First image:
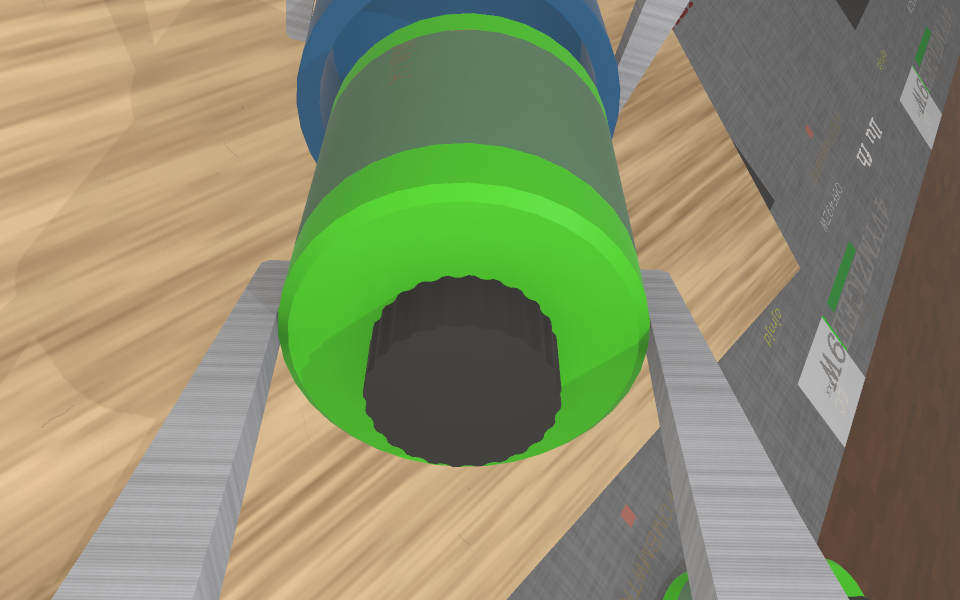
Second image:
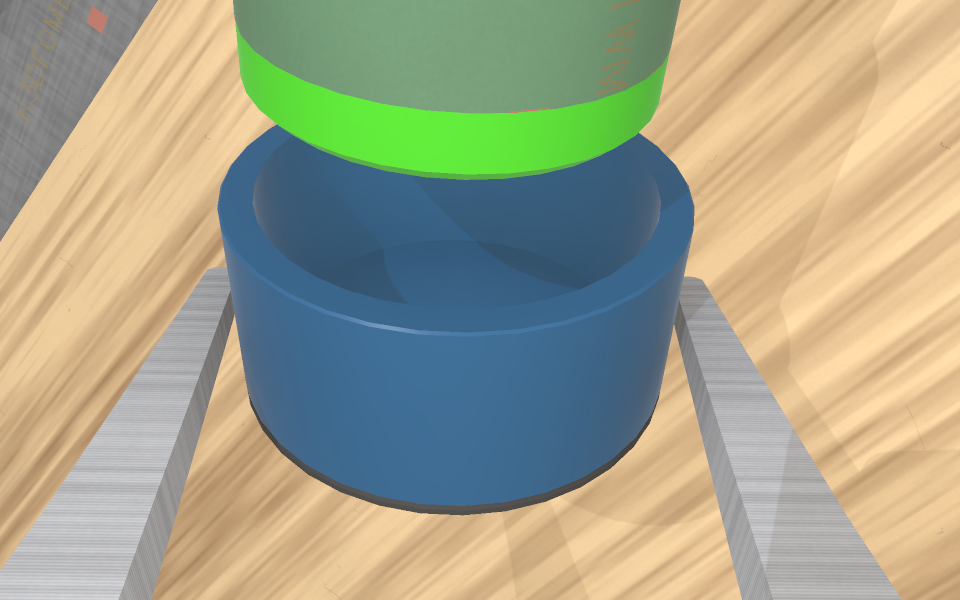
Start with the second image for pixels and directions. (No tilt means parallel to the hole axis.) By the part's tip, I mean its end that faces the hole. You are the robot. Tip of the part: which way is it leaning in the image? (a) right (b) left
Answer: b
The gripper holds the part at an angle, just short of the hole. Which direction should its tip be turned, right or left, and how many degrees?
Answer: Right, 2.2 degrees
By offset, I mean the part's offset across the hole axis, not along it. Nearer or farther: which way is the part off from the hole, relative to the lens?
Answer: Nearer
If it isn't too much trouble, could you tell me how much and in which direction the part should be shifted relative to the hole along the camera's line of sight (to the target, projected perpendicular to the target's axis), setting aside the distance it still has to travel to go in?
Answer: 2.5 mm away from the camera
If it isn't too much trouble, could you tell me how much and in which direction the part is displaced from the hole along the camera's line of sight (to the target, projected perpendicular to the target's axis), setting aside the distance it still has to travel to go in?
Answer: 2.5 mm toward the camera
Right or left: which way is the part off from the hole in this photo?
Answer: It's off to the left.
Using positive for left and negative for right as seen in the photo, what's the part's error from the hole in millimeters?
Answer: +1.2 mm
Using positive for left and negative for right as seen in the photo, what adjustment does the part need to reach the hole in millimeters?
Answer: -1.2 mm
